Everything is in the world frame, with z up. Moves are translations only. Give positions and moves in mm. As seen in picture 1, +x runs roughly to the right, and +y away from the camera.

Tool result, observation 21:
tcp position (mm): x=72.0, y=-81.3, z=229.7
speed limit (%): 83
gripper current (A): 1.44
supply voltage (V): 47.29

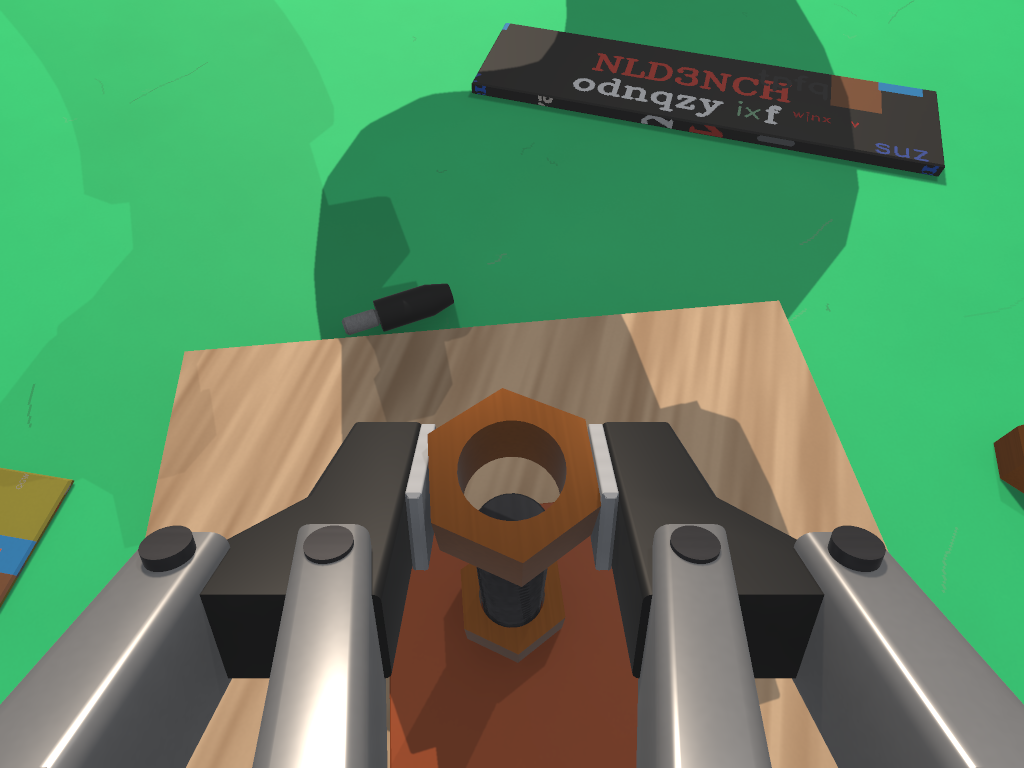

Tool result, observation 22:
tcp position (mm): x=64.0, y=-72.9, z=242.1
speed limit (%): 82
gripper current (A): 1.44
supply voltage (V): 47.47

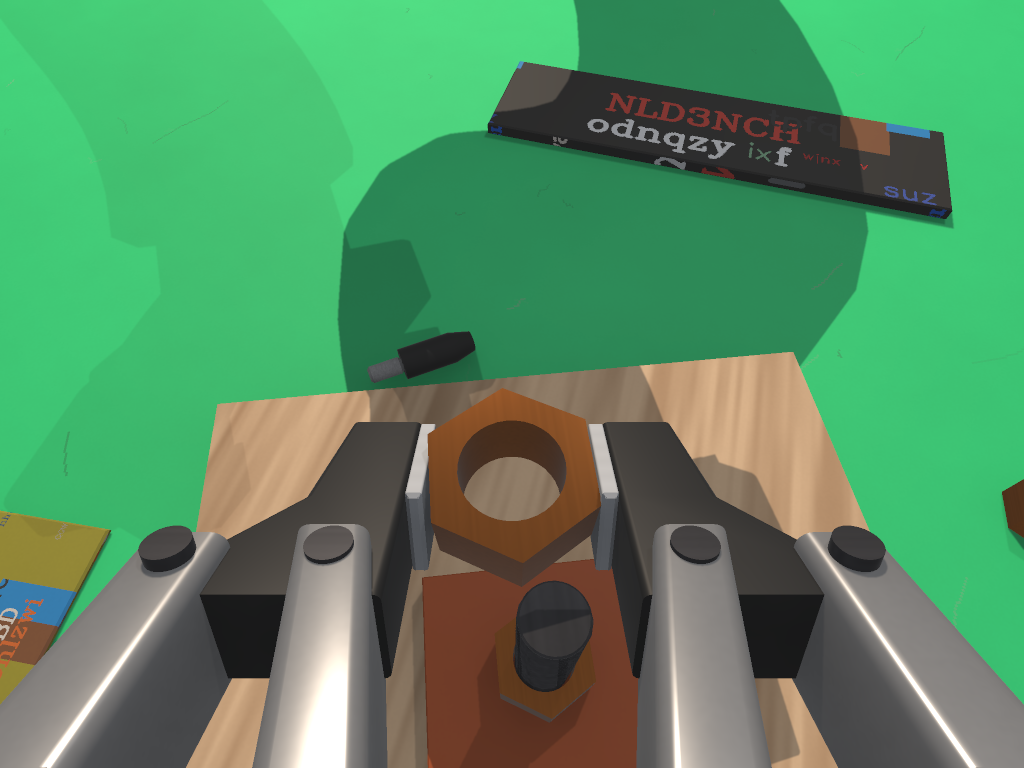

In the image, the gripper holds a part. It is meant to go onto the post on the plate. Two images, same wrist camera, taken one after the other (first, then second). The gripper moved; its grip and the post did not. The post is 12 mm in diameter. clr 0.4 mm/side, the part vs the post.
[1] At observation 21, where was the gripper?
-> x=72.0, y=-81.3, z=229.7
